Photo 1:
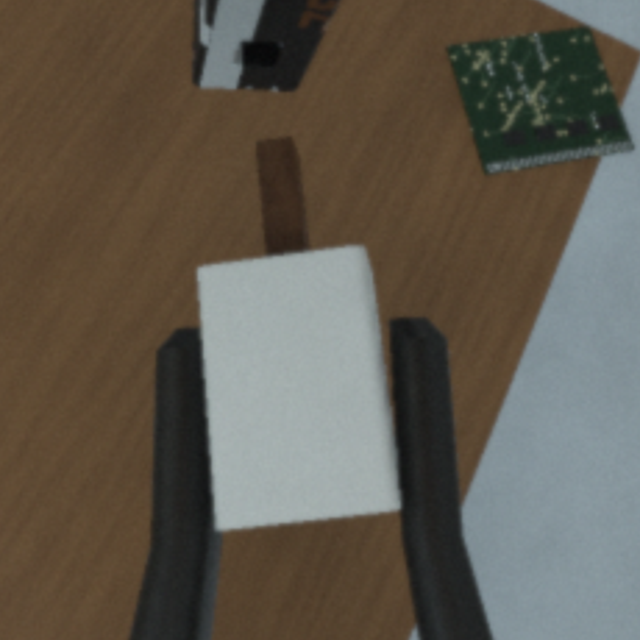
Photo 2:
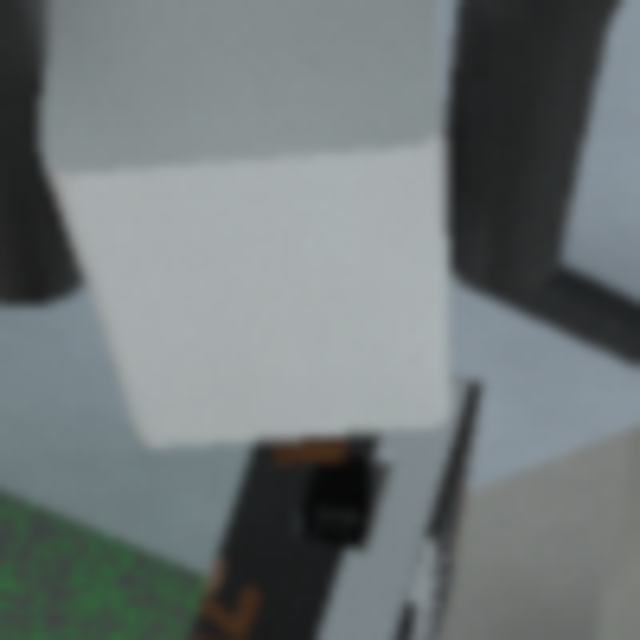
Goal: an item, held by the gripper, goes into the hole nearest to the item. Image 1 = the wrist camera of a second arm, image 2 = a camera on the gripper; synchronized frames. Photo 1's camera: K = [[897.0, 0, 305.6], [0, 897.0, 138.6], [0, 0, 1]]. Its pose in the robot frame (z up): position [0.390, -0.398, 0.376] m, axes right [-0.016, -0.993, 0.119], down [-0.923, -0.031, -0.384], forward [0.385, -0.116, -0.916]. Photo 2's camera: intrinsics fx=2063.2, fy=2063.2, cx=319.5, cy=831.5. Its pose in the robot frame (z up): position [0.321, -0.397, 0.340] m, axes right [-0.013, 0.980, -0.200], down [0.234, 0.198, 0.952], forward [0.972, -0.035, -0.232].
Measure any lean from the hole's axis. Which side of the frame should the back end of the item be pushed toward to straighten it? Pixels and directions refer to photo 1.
Left
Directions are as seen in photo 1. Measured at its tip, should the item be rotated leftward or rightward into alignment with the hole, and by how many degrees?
Rightward, 4.7°
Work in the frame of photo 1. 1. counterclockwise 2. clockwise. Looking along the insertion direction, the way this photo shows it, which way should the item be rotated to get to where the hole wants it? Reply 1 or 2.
2
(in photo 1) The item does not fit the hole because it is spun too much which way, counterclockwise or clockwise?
counterclockwise
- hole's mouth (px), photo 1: (257,55)
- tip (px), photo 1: (277,146)
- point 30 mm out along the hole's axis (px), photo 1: (261,347)
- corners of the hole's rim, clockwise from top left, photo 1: (240,41), (283,43), (273,68), (233,66)
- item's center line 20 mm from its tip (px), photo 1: (299,349)
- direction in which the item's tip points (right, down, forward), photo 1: [-0.11, -0.94, 0.33]
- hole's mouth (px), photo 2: (342,495)
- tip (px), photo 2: (309,418)
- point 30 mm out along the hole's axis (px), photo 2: (352,202)
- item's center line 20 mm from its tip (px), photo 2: (272,201)
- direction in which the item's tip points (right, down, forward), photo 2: [0.08, 0.30, 0.95]
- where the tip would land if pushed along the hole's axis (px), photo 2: (309,502)
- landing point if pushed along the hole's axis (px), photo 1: (275,52)
